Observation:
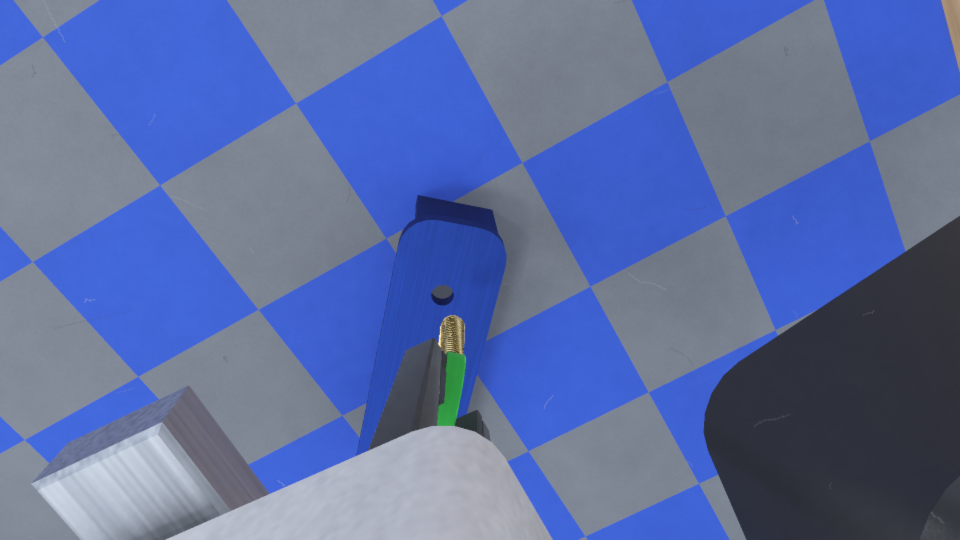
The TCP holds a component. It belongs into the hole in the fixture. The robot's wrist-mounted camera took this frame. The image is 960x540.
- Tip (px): (452, 325)
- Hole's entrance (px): (442, 295)
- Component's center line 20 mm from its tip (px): (450, 358)
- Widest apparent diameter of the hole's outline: 23 px
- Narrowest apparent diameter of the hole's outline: 20 px
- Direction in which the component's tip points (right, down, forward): [-0.01, -0.29, 0.96]
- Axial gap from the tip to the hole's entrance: 22.6 mm
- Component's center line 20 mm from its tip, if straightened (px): (455, 368)
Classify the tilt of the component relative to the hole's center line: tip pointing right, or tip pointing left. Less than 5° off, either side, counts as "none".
none
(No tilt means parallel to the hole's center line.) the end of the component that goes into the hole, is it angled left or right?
right
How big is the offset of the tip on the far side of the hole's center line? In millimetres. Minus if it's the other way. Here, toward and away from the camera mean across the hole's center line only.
-2.5
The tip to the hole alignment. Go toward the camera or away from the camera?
Away
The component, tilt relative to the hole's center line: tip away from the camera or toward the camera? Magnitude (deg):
8° away
